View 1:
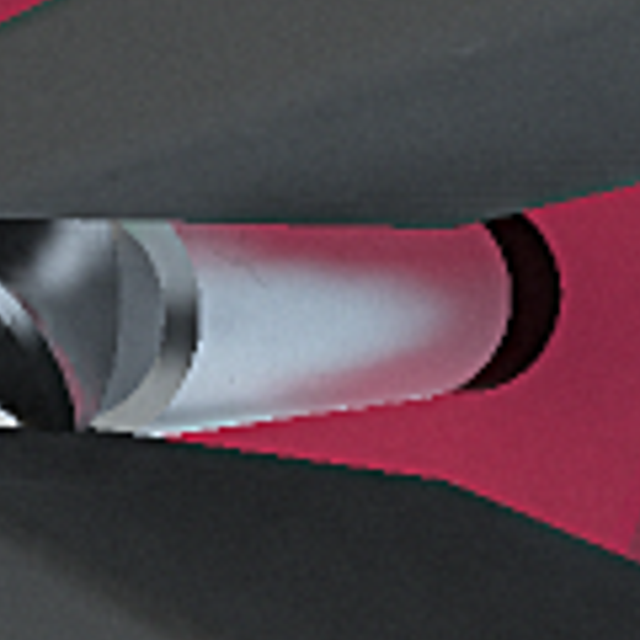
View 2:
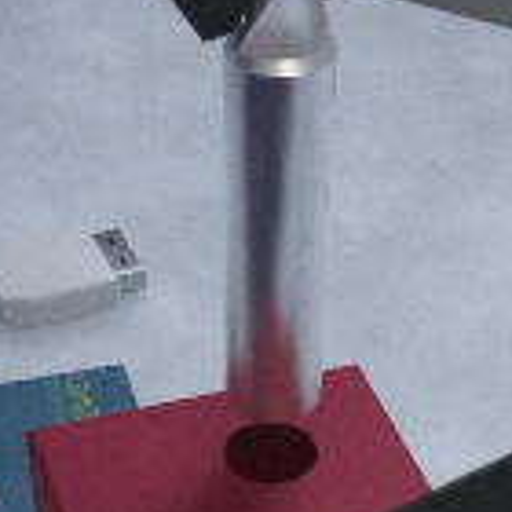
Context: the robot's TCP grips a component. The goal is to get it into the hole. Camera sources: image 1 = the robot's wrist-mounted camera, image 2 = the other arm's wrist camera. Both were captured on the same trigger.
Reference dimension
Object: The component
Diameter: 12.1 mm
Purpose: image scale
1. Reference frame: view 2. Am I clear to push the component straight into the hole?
Yes. It's lined up and straight, so slide it straight in.
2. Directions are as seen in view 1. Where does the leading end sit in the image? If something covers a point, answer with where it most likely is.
[415, 294]
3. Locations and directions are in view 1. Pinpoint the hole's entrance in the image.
[462, 292]
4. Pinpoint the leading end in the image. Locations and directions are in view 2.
[272, 399]
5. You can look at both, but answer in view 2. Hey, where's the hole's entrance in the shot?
[270, 451]
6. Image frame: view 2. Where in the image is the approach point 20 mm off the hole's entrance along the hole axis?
[273, 327]
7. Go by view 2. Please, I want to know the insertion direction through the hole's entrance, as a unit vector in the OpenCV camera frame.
[-0.01, 0.68, 0.74]
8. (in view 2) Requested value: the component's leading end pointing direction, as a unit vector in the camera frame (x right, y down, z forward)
[-0.01, 0.68, 0.74]
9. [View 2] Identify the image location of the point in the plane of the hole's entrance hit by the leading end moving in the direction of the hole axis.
[270, 451]
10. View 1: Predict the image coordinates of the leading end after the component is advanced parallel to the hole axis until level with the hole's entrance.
[462, 292]
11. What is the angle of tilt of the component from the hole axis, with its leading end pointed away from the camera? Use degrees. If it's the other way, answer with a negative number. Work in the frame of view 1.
0.0
